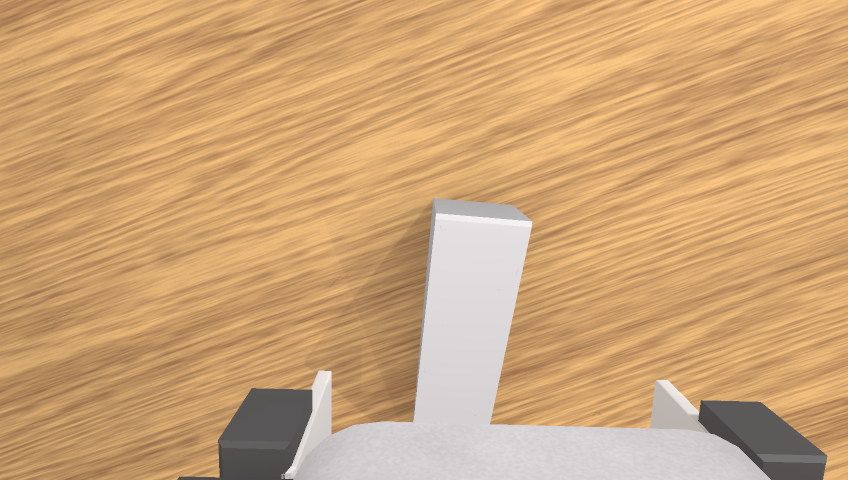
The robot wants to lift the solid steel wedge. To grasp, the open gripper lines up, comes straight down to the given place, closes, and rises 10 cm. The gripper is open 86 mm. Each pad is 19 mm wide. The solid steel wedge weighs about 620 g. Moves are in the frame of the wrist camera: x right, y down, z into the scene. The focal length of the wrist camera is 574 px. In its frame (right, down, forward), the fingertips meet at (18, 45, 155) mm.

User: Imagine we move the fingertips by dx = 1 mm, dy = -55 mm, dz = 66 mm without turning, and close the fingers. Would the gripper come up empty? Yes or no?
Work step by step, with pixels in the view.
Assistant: Open fingertips: (363, 211) and (586, 218)
Their height above the table: 13 mm
Way in: clear.
The fingers overlap it by 29 mm from their tips.
Width at the pads: 32 mm
Once gripped, the pads press on it head-on.
Weight: about 620 g
Center of mass: (466, 300), 34 mm horizontally from the middle of where it's gripped
The pads can hold that.
Answer: No
